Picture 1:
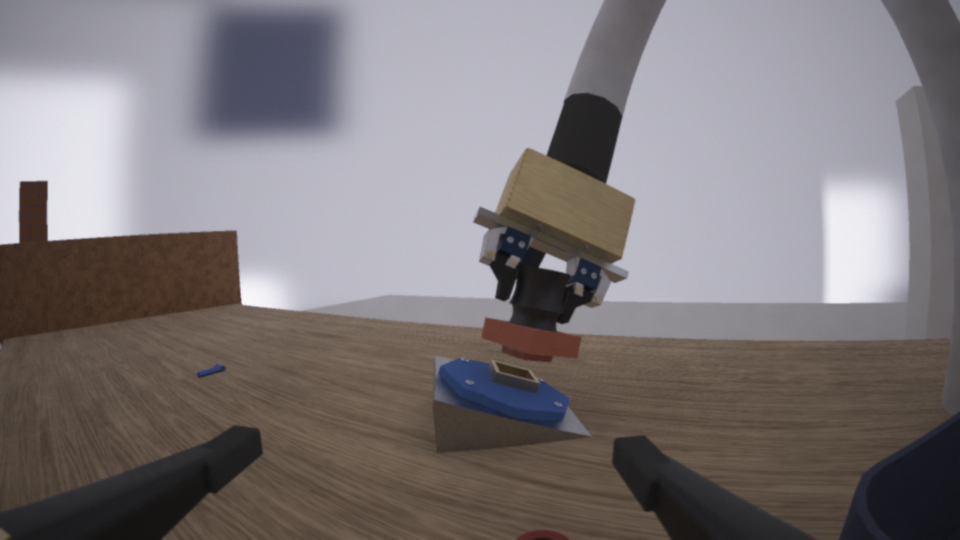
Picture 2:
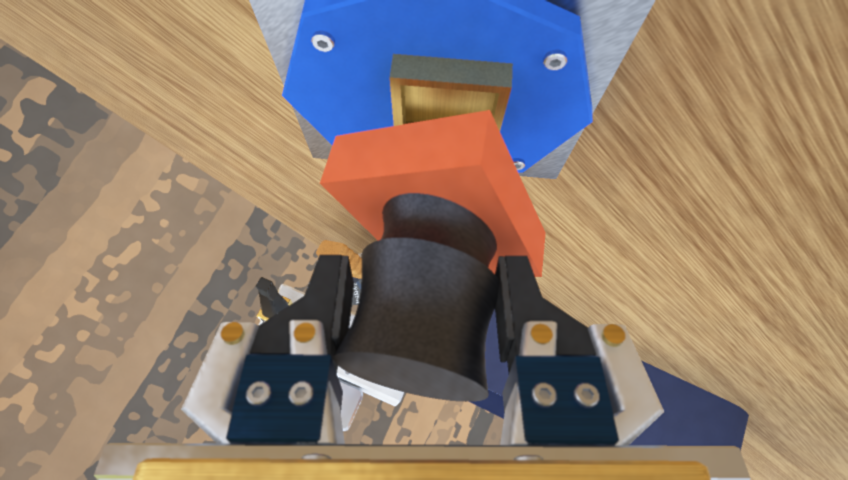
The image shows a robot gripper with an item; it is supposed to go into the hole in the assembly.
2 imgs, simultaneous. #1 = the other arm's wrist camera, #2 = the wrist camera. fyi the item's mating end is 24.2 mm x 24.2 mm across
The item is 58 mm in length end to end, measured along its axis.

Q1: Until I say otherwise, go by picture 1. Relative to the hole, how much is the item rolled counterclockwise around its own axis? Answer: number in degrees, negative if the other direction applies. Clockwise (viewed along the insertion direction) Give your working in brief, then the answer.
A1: Across its leading end, its midline runs from (512, 356) to (539, 358)
Matched to the hole, that would run from (509, 354) to (542, 360)
So it's rolled about 26° counterclockwise
=> +26

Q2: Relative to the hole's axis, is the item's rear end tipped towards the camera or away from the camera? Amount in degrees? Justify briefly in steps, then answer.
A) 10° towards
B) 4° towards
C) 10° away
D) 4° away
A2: If it were straight, the item would be seen about 79° from end-on
It's seen about 83° from end-on
Its rear end leans 83 - 79 = 4° away from the camera, so its leading end points towards the camera
=> D

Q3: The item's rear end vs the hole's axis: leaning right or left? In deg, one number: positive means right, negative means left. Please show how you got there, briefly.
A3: Leading end at (526, 357)
50 mm back along its center line: (540, 283)
If it were straight, that would be at (549, 285)
The difference has a component of 9.1 px left
At about 1.52 px/mm, that's 9.1 / 1.52 = 6.0 mm
Its rear end leans asin(6.0 / 50) = 7° that way, so its leading end points right
=> -7

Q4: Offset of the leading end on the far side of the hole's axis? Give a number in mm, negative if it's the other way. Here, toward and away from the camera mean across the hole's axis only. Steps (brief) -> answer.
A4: Picture 1: leading end at (526, 357), hole at (514, 371)
Picture 2: leading end at (453, 169), hole at (447, 118)
Let g be the gap along the axis, d the offset away from picture 1's camera, and s the offset to the right in picture 1
s ≈ 4.5 mm
In picture 1 it looks 10.8 mm out along the axis: 0.97 g + 0.23 d = 10.8
In picture 2 it looks 13.7 mm out along the axis: 0.82 g - 0.55 d + 0.15 s = 13.7
Solving: g = 12.4 mm, d = -5.2 mm
=> -5.2

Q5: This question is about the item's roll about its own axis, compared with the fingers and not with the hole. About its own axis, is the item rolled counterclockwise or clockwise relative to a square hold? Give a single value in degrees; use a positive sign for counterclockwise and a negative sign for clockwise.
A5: +25

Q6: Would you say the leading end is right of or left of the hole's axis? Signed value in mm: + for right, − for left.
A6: +4.5
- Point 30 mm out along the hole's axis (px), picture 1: (528, 329)
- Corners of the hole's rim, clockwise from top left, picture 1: (494, 361), (528, 370), (535, 381), (499, 371)
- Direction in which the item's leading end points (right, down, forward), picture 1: [-0.19, 0.98, -0.06]
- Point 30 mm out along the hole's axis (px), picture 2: (438, 217)
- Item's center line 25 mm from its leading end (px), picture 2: (437, 248)
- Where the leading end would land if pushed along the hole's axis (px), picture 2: (456, 131)
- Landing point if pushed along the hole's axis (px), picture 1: (520, 374)
